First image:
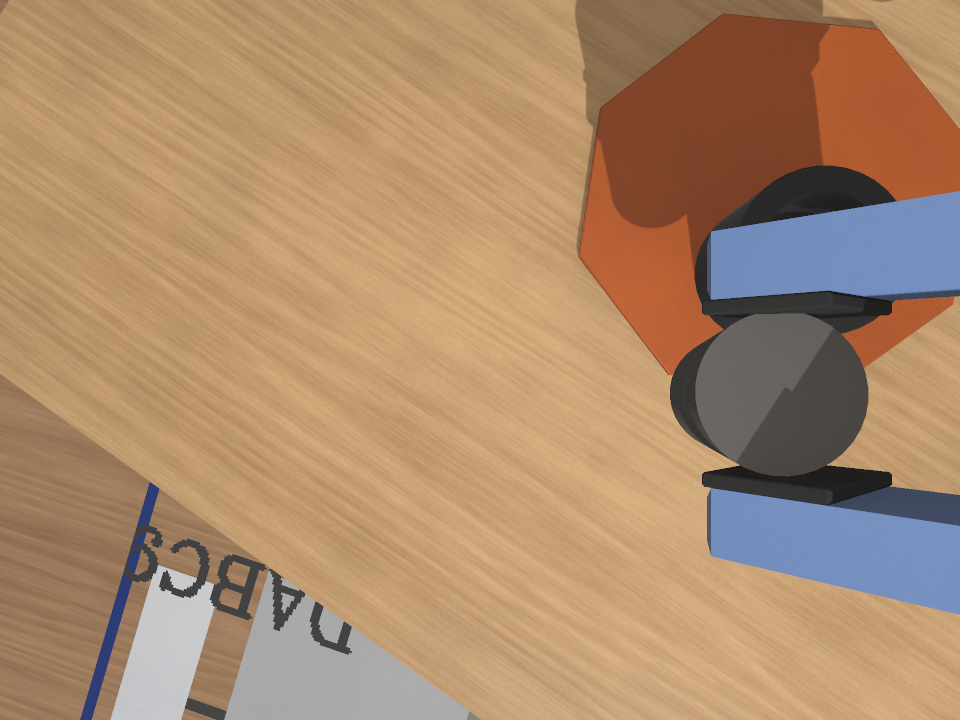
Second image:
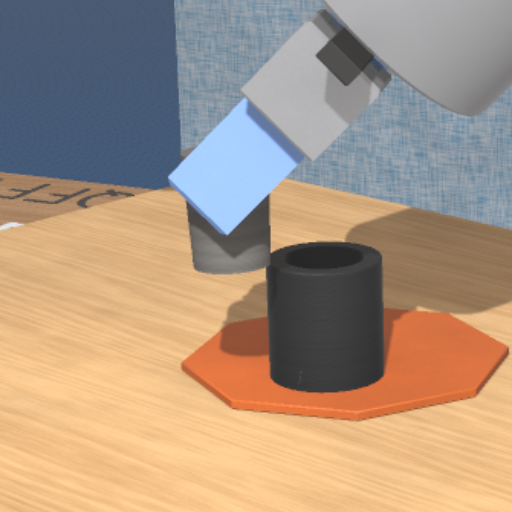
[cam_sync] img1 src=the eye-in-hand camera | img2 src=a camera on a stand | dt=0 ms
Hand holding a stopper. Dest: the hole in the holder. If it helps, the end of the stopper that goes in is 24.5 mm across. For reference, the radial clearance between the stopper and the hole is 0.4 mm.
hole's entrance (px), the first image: [824, 250]
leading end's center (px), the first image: [726, 393]
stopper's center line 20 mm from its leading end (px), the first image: [754, 393]
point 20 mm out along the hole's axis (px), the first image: [870, 232]
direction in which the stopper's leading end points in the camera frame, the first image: [0.12, 0.05, 0.99]
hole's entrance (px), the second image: [324, 257]
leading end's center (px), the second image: [232, 264]
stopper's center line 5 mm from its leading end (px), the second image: [231, 248]
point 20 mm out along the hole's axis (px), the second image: [322, 194]
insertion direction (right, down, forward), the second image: [0.02, 0.96, 0.27]
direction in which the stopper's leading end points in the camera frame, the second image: [0.05, 0.97, 0.22]
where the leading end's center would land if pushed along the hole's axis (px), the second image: [233, 284]
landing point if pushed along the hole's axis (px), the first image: [719, 392]
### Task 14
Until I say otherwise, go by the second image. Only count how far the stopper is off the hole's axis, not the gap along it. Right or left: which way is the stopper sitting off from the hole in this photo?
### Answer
left
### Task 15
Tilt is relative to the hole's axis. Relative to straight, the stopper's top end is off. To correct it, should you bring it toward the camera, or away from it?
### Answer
toward
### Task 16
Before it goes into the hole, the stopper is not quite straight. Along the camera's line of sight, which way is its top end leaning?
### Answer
Away from the camera
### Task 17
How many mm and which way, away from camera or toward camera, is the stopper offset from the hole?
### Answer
24.7 mm toward the camera.
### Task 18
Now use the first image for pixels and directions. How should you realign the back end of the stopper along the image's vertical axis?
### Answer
Tilt it down
